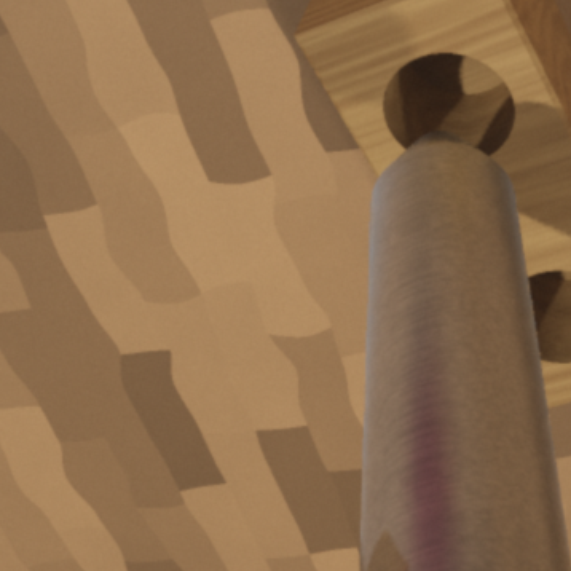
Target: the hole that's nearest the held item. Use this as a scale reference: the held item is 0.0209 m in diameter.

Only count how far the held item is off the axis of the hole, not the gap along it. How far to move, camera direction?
1.3 mm toward the camera.

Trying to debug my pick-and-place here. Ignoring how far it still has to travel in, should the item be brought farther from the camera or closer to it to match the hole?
Closer

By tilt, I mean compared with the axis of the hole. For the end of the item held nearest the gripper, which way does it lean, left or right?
right

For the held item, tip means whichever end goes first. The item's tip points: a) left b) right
a

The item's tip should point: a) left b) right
b
